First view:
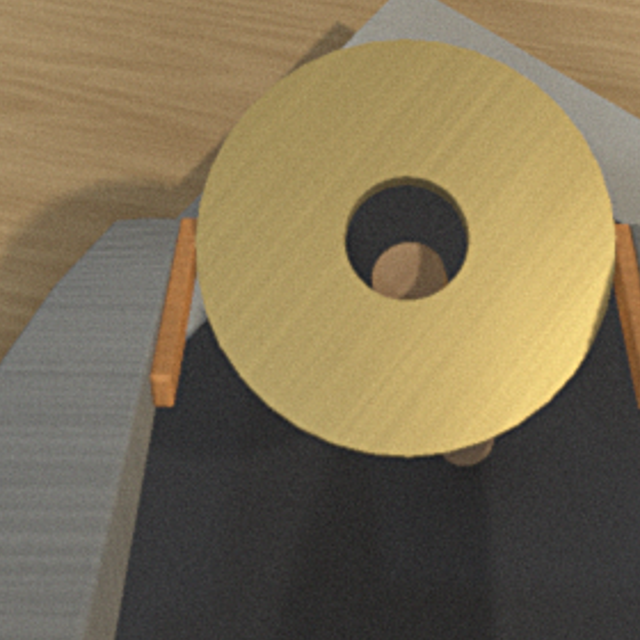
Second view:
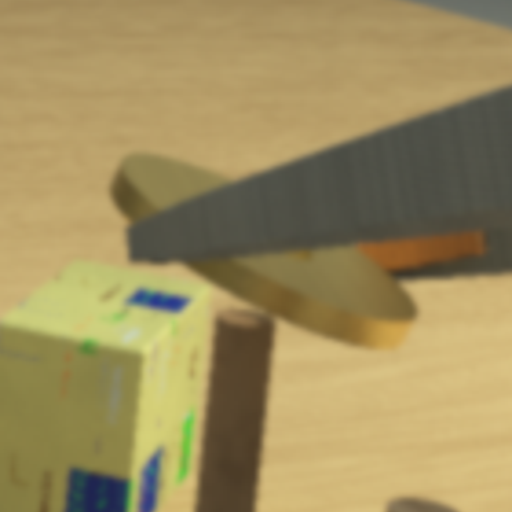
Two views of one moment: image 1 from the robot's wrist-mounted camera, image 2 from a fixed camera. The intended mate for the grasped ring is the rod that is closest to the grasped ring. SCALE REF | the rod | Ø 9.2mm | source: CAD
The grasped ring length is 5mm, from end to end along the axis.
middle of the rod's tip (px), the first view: (408, 275)
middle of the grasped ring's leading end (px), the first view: (405, 245)
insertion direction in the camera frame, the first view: [0.14, 0.56, 0.81]
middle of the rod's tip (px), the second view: (245, 317)
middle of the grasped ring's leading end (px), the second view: (255, 262)
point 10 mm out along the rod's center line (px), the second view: (253, 251)
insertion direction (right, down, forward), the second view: [-0.10, 0.99, 0.03]
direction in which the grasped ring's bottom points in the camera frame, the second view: [-0.42, 0.90, 0.08]
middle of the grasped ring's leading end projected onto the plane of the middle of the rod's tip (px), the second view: (249, 316)
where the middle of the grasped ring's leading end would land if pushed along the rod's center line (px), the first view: (416, 274)
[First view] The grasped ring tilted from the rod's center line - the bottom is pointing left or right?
left
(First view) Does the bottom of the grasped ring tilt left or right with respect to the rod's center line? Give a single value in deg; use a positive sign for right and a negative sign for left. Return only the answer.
-4.6
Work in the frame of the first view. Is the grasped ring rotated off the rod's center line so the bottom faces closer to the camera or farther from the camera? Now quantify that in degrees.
18.8 degrees farther
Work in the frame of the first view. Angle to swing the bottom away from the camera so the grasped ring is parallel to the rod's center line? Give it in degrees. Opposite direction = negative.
-18.8
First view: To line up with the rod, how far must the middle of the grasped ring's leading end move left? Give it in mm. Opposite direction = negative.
+1.0
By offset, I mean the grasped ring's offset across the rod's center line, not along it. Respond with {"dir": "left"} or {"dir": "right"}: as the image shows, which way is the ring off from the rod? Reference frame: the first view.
{"dir": "right"}
